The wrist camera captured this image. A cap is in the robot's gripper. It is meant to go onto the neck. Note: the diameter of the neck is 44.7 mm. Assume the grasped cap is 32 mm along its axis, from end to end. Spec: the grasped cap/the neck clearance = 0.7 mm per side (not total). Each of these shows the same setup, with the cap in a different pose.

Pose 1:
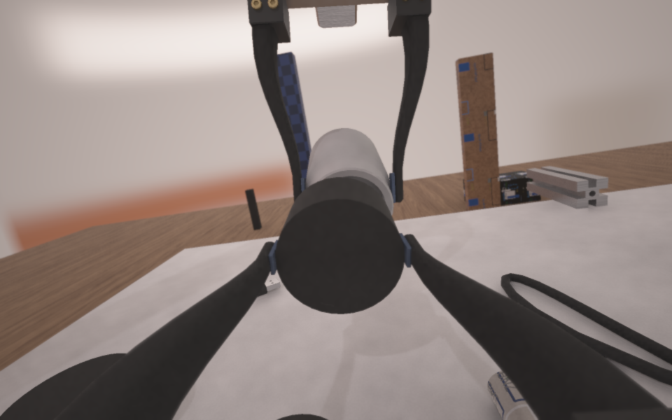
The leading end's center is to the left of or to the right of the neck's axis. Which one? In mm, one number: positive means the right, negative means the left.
-5.9
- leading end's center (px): (339, 227)

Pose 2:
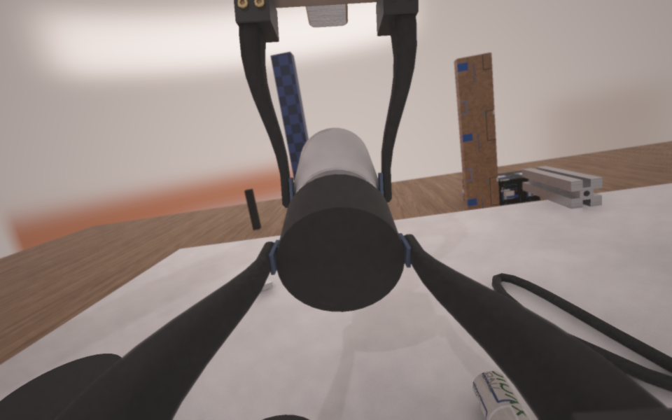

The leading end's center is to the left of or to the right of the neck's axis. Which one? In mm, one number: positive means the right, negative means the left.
0.0
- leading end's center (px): (338, 222)

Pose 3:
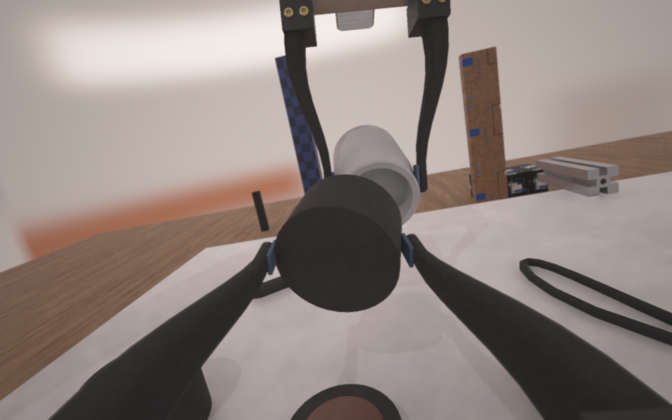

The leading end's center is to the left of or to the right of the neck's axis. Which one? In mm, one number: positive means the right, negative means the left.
-17.7
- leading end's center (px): (348, 223)

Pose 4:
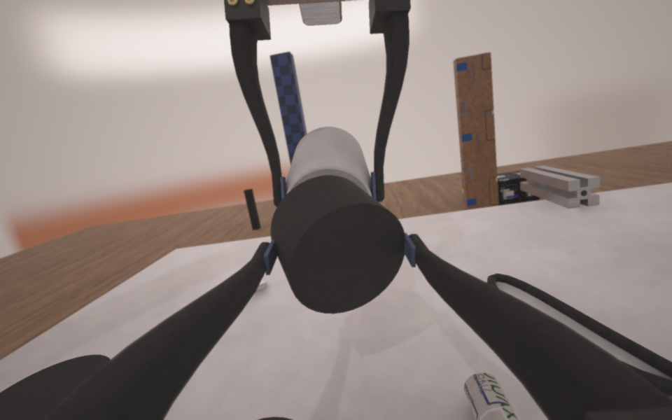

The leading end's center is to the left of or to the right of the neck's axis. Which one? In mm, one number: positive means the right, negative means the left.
-2.9
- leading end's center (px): (322, 225)

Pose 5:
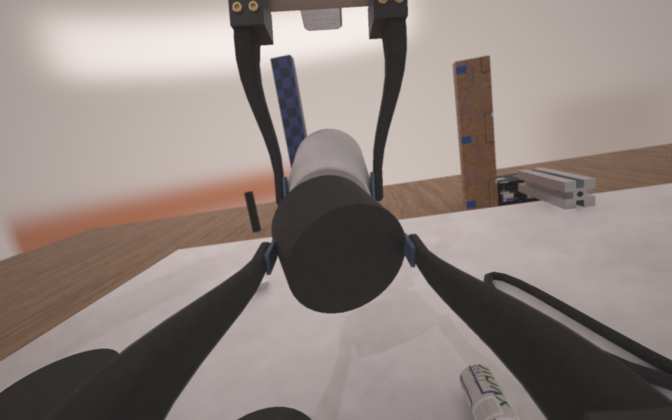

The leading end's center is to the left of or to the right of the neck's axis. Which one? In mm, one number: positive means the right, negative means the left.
-2.7
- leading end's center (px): (323, 224)

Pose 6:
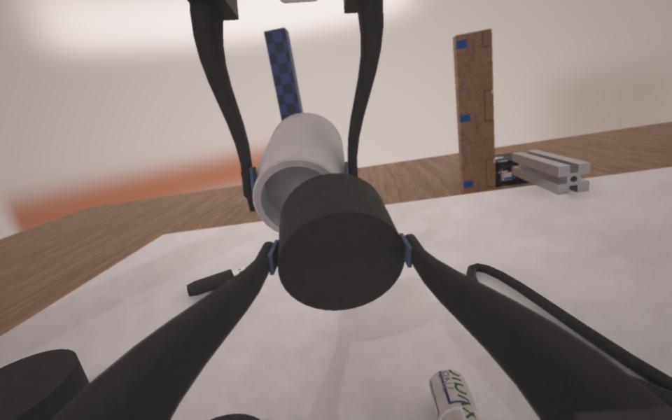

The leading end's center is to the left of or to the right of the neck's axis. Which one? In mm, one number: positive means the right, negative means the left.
16.8
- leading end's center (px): (333, 220)
